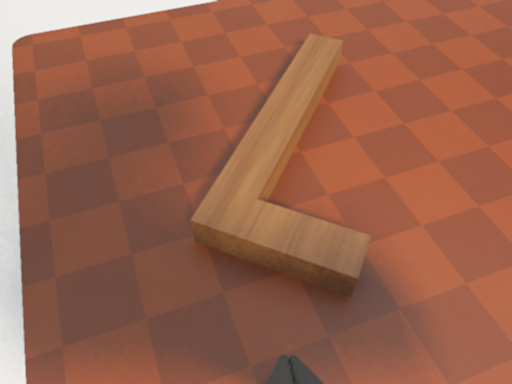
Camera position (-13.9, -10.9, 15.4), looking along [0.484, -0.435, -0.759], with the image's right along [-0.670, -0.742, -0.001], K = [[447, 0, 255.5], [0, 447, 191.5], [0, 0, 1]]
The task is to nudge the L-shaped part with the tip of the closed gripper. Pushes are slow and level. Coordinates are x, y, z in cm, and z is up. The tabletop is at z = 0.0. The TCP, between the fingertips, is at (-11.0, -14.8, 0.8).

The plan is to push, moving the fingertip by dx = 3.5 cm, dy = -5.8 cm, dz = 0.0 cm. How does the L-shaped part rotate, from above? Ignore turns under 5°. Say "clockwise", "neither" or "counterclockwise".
counterclockwise

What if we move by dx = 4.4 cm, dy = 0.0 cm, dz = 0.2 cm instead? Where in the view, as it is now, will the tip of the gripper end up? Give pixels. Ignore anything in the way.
(202, 283)
